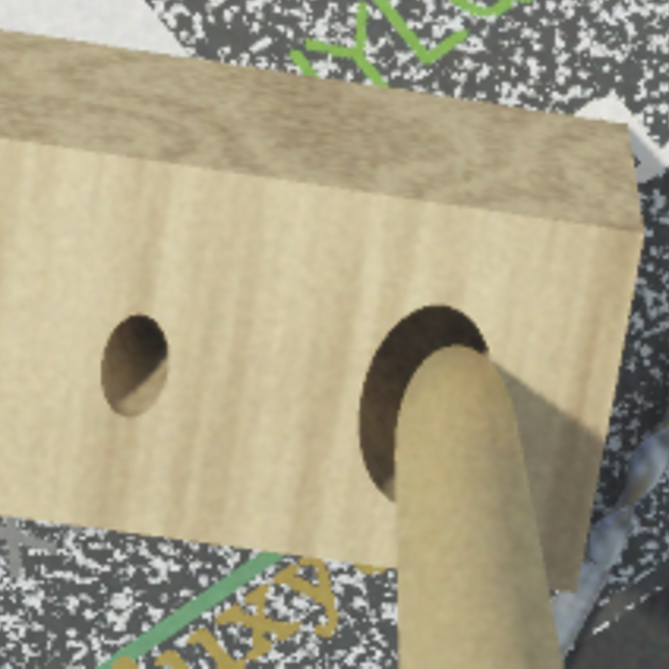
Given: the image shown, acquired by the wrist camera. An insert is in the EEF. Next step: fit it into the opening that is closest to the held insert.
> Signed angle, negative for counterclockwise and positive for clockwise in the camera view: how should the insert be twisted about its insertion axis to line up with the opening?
10°
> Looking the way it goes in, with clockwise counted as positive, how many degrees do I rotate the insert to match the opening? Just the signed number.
+10
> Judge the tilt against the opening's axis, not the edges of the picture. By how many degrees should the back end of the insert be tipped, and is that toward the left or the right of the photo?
2°, toward the left.
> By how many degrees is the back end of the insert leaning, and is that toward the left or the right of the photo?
2°, toward the right.
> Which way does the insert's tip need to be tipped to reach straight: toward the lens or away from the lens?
Toward the lens, by 10°.
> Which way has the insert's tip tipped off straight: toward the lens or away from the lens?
Away from the lens, by 10°.
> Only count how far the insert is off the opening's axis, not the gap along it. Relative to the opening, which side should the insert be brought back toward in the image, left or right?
Left
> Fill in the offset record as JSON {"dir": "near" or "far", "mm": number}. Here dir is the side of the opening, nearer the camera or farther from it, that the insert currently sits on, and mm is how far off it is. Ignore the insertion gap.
{"dir": "far", "mm": 2.9}
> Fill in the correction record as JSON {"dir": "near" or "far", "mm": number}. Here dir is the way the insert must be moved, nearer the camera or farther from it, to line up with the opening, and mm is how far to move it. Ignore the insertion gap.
{"dir": "near", "mm": 2.9}
